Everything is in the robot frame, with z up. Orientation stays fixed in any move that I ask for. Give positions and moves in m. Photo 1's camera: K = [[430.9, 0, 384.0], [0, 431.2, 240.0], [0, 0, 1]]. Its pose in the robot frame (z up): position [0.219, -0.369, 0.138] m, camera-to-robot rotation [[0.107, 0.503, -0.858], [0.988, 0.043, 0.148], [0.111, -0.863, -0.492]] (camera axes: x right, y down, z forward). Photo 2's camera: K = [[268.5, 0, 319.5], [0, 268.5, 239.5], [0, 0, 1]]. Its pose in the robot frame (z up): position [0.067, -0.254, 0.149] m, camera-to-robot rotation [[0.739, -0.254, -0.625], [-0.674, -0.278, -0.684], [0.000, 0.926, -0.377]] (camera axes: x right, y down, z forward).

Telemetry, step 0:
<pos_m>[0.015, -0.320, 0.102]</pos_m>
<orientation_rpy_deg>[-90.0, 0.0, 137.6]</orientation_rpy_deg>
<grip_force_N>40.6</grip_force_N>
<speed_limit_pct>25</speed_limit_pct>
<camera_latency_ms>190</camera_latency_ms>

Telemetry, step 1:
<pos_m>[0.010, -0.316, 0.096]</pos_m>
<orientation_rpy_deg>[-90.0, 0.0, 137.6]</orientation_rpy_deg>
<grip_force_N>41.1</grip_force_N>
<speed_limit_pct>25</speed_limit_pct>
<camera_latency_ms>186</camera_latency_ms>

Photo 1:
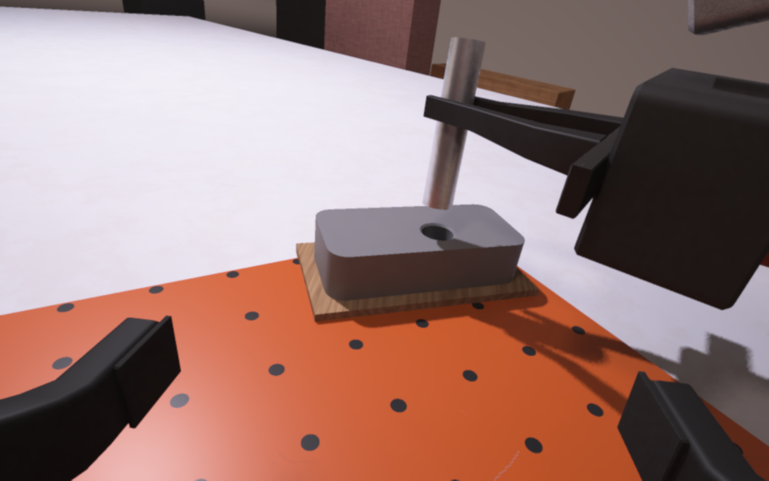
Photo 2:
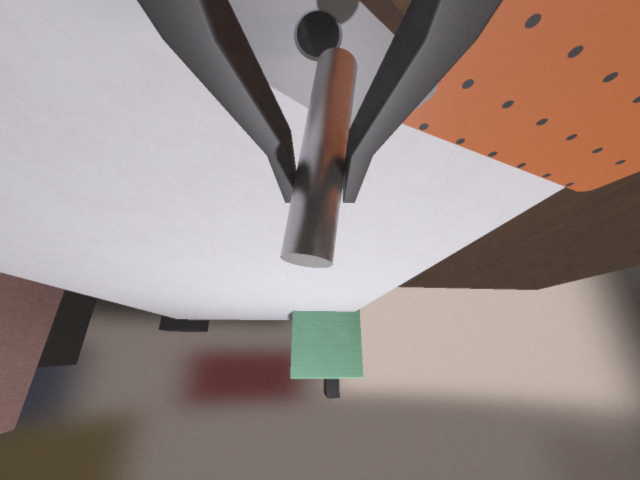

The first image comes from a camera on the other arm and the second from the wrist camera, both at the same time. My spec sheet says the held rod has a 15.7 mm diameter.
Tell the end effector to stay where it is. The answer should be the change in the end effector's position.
[0.000, 0.000, 0.000]
